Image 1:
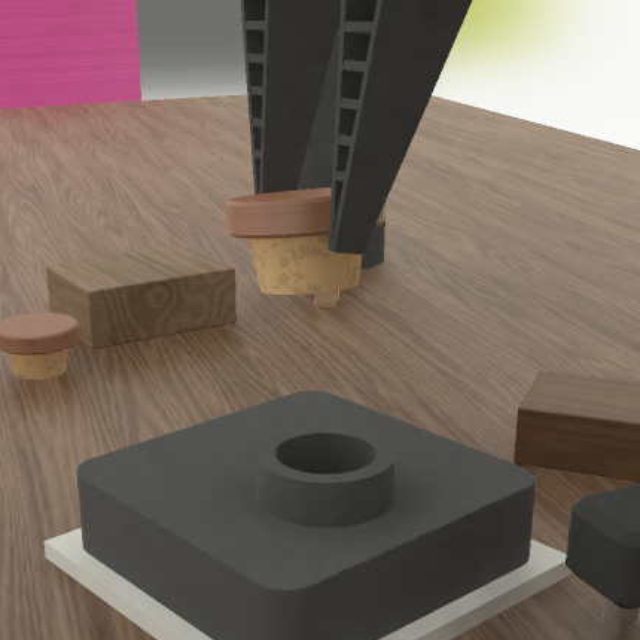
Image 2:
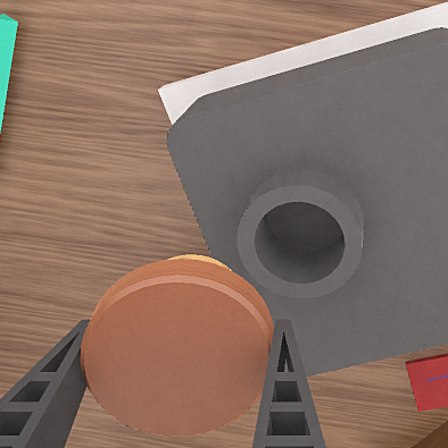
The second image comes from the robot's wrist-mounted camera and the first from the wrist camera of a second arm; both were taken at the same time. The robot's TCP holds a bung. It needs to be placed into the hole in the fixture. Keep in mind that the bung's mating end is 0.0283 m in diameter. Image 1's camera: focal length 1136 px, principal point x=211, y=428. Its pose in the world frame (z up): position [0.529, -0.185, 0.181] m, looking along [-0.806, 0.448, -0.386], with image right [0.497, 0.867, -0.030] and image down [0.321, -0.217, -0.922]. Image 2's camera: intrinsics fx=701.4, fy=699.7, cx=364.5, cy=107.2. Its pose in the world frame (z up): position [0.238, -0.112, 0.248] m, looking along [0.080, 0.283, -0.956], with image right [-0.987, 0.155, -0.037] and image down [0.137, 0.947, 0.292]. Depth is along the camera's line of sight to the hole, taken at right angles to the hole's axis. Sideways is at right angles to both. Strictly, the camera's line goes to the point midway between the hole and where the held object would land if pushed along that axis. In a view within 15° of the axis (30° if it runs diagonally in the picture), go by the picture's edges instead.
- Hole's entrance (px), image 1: x=325, y=452
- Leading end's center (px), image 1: x=309, y=286
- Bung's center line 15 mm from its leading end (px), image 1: x=306, y=226
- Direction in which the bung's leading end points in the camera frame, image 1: [0.08, 0.96, 0.25]
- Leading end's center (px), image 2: x=191, y=300
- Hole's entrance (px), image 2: x=299, y=243
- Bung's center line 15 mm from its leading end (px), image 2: x=183, y=338
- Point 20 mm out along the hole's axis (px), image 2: x=290, y=275
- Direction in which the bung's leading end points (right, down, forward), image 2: [-0.11, -0.29, 0.95]
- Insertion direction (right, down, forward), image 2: [0.04, -0.29, 0.96]
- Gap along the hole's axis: 55.9 mm
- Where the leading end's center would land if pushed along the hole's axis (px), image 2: x=240, y=202
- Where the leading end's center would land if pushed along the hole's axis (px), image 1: x=309, y=486

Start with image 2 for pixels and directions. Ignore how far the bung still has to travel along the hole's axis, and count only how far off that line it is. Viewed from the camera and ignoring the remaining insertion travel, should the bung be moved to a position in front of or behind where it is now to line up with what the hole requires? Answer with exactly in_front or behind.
behind

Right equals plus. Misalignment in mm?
-22.2 mm

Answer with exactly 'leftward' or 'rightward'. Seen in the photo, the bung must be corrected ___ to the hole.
rightward

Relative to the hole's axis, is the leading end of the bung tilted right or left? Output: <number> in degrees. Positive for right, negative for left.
-8

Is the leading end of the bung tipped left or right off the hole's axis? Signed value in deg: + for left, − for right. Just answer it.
8

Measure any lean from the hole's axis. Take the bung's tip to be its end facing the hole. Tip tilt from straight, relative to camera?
3° away from the camera.

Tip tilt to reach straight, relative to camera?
3° toward the camera.

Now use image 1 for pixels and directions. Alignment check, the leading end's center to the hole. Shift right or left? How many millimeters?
4.5 mm right

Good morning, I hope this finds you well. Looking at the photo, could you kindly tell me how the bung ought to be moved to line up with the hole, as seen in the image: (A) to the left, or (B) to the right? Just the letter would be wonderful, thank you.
B

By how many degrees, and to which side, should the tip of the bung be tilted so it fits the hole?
4° to the left

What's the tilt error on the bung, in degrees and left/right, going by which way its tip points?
4° right
